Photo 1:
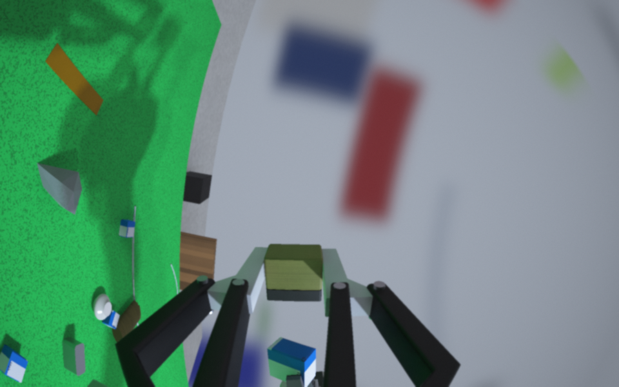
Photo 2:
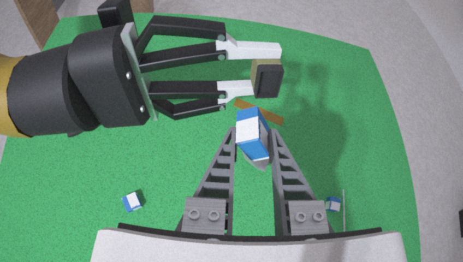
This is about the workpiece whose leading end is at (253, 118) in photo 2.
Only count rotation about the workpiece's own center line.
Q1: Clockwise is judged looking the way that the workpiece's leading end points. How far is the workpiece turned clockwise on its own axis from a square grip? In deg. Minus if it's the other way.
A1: -28
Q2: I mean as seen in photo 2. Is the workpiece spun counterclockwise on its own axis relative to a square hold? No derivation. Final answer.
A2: Yes
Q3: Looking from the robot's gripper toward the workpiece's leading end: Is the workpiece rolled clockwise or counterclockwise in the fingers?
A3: Counterclockwise
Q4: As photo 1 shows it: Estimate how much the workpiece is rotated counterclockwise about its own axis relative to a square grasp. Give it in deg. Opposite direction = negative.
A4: -28
